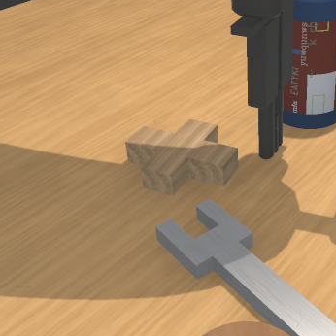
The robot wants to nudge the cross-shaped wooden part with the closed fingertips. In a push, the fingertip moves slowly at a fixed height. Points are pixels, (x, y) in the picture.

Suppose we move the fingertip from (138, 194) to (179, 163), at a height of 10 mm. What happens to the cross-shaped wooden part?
It slides, and turns counterclockwise by about 10° (seen from above).
